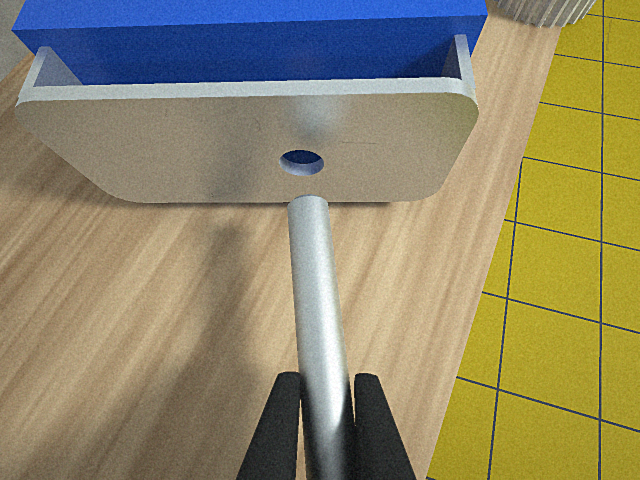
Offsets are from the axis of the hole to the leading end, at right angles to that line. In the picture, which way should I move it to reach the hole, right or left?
left

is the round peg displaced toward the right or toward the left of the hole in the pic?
toward the right

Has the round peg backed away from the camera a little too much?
Yes

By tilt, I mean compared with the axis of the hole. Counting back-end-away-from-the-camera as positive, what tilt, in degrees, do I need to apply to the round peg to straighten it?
1.7 degrees

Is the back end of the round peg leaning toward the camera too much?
Yes

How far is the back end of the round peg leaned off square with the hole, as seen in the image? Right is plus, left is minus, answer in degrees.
6.7°

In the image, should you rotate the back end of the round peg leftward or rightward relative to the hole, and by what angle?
Leftward, 6.7°
